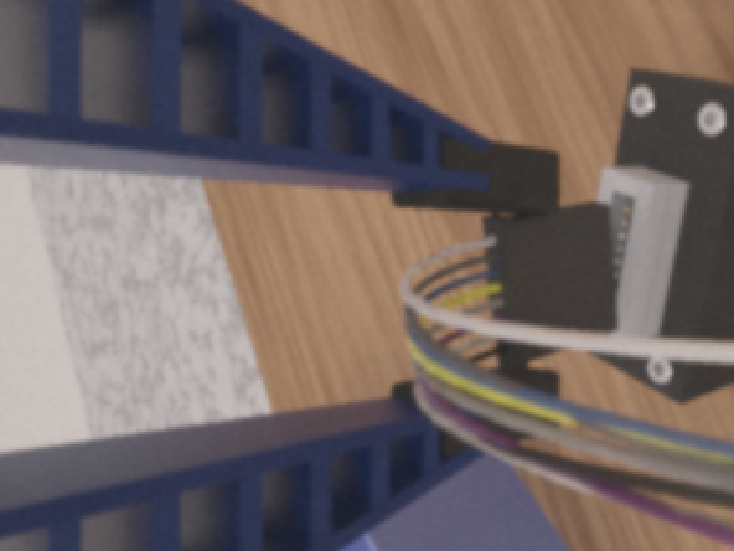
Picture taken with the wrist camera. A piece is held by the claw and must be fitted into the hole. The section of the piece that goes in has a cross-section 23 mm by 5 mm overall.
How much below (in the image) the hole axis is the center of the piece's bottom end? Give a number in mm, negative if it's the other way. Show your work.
Leading end at [605, 265], hole at [613, 256]
Gap along the axis ≈ 4.0 mm
Pushed straight in, it lands at [620, 263]
Its miss has a component of 8.3 px toward the bottom of the picture
Scale that way ≈ 5.48 px/mm
Offset = 8.3 / 5.48 = 1.5 mm
=> 1.5
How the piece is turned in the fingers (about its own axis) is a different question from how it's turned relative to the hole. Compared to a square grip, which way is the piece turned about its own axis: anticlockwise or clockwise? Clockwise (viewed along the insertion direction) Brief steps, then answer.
Across its leading end, its midline runs from [600, 201] to [610, 327]
Square in the fingers, that would run from [596, 201] to [614, 328]
So it's rolled about 5° clockwise
=> clockwise
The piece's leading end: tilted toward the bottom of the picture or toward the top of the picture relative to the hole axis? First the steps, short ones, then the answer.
Leading end at [605, 265]
20 mm back along its center line: [514, 290]
If it were straight, that would be at [518, 278]
The difference has a component of 11.5 px toward the bottom of the picture
At about 6.3 px/mm, that's 11.5 / 6.3 = 1.8 mm
Its rear end leans asin(1.8 / 20) = 5° that way, so its leading end points toward the top of the picture
=> up
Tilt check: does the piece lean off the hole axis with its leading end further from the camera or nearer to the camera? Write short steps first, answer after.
If it were straight, the piece would be seen about 44° from end-on
It's seen about 49° from end-on
Its rear end leans 49 - 44 = 5° further from the camera, so its leading end points nearer to the camera
=> nearer
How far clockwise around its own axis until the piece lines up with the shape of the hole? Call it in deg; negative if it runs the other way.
14
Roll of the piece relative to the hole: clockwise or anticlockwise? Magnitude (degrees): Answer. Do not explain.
14° anticlockwise
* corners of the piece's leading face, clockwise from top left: [590, 200], [610, 201], [620, 329], [601, 325]
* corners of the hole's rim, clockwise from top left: [613, 189], [635, 197], [613, 321], [591, 310]
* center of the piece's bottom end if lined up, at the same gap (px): [597, 258]
